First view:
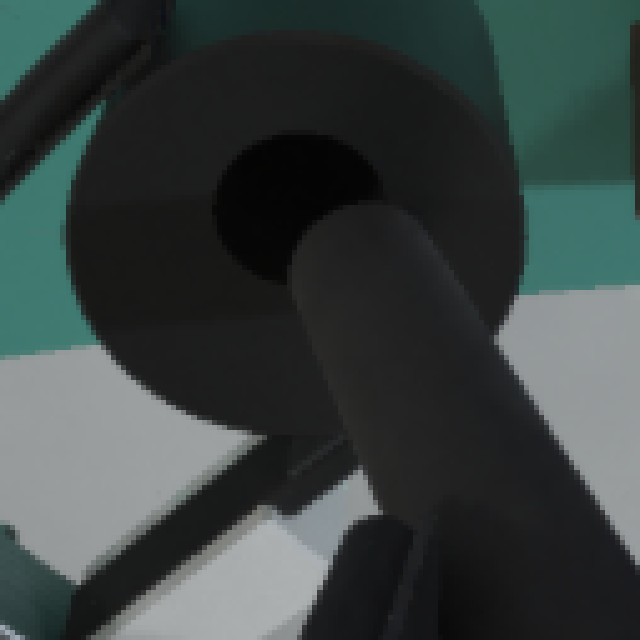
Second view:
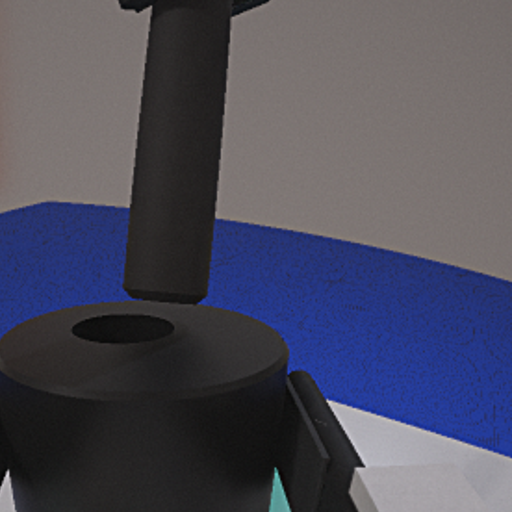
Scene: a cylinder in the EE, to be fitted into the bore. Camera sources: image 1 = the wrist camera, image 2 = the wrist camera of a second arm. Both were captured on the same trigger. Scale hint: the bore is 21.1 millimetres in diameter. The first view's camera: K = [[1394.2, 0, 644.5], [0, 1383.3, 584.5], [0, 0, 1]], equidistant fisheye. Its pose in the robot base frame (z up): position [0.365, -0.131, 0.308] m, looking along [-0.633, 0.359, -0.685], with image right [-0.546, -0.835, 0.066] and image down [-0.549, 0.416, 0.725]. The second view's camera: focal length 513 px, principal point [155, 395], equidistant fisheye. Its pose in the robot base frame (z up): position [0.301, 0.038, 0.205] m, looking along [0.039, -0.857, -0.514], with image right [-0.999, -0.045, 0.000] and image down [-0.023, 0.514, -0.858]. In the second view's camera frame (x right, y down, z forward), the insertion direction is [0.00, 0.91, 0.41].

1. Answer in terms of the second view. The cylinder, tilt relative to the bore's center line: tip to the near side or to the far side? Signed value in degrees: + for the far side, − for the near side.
-12
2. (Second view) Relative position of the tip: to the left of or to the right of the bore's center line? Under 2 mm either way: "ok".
Right
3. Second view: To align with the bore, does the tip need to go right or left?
Left
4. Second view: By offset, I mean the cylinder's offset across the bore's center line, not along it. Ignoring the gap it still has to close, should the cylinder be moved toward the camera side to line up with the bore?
Yes
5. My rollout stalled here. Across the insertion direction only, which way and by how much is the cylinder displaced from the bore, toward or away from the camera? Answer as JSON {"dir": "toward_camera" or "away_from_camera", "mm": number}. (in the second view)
{"dir": "away_from_camera", "mm": 2.0}
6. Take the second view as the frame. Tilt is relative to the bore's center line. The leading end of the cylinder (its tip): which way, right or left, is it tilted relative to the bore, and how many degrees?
Left, 5°
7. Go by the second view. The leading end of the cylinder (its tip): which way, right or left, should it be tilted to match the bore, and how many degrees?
Right, 5°
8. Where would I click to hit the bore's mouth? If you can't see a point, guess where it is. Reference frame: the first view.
[299, 211]
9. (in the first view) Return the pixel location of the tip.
[359, 263]
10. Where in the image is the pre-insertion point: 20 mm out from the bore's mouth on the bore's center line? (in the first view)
[291, 293]
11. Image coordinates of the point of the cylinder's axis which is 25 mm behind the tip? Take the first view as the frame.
[408, 360]
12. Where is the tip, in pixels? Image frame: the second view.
[164, 301]
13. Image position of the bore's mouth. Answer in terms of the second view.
[122, 327]
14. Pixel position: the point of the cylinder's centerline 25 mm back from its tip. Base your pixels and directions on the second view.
[175, 181]
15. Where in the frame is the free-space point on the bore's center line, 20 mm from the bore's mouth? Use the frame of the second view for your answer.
[121, 229]
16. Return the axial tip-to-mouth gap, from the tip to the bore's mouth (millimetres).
5.0
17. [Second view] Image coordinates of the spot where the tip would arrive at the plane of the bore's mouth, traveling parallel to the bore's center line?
[163, 324]
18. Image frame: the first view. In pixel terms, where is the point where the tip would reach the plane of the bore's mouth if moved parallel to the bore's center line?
[359, 244]
